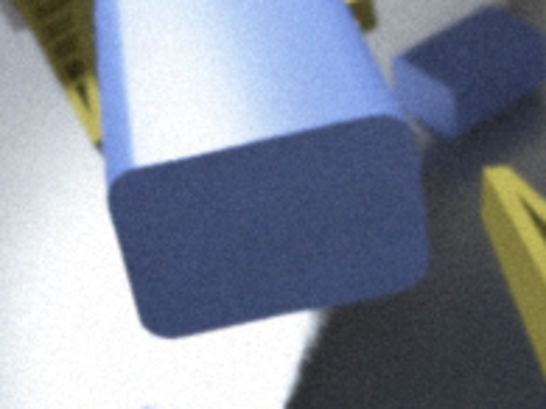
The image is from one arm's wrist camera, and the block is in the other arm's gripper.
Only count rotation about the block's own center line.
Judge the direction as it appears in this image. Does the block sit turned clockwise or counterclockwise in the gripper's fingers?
Clockwise
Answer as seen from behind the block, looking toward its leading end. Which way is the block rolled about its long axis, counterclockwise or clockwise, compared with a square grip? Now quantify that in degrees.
17.7 deg counterclockwise
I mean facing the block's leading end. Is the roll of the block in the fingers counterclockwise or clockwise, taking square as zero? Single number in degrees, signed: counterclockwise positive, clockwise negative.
-17.7
